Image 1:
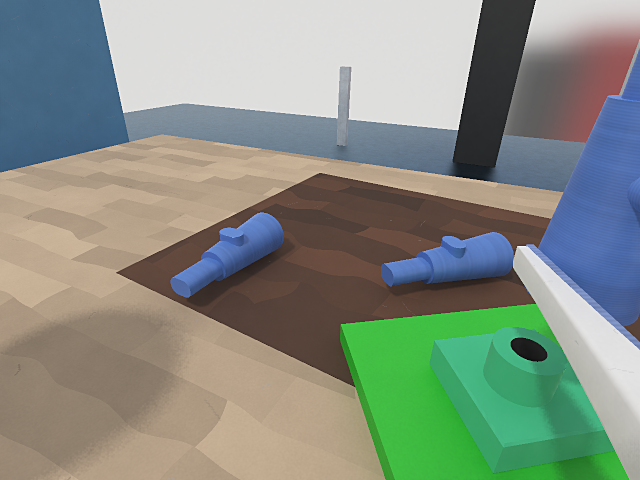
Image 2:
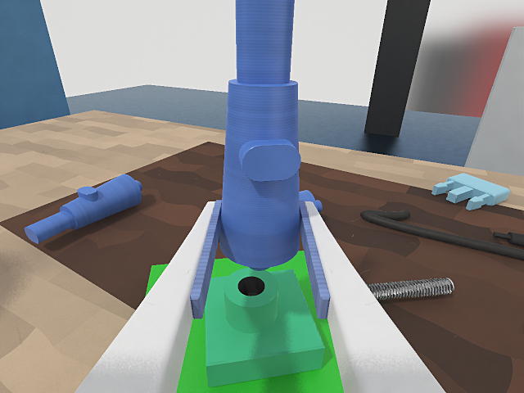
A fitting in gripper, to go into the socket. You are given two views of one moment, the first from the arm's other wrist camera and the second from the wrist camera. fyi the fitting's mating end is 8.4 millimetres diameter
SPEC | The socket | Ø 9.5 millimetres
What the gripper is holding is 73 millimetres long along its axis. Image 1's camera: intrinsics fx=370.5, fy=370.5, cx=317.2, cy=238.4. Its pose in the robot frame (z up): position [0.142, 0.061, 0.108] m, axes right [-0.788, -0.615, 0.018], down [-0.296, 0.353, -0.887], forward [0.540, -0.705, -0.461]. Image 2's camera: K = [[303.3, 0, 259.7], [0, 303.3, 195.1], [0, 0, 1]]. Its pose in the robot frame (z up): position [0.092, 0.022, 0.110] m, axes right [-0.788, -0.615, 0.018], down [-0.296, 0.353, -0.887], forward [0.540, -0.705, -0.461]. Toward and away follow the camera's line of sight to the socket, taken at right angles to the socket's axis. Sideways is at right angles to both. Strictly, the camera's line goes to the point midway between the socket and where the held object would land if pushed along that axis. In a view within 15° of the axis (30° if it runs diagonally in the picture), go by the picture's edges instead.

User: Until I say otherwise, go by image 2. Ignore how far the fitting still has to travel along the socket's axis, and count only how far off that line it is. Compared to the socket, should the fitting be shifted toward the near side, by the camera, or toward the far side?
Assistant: Toward the far side, 6 mm.

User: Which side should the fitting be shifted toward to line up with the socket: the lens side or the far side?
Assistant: the far side

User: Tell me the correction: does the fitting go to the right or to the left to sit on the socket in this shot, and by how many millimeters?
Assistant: To the left, 2 millimeters

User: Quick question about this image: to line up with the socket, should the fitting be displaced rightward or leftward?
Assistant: It should be displaced leftward.

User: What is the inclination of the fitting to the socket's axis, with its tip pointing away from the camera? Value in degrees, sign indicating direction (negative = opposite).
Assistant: 0
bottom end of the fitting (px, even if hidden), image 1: x=566, y=320
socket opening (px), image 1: x=528, y=349
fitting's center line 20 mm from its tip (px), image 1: x=595, y=251
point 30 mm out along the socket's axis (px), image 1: x=562, y=258
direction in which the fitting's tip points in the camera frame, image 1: [-0.02, 0.89, 0.46]
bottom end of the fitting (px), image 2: x=259, y=262
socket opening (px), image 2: x=251, y=285
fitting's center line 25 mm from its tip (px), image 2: x=260, y=189
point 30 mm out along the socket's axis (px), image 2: x=251, y=211
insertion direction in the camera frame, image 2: [-0.02, 0.89, 0.46]
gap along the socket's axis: 15 mm
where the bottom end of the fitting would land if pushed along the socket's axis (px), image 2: x=258, y=298
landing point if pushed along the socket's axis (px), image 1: x=548, y=364

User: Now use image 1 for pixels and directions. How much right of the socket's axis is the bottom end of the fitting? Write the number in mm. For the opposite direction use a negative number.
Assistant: 6

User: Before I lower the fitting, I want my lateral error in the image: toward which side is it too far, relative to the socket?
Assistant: The right.

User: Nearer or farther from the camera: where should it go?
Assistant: farther

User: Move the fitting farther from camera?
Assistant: Yes
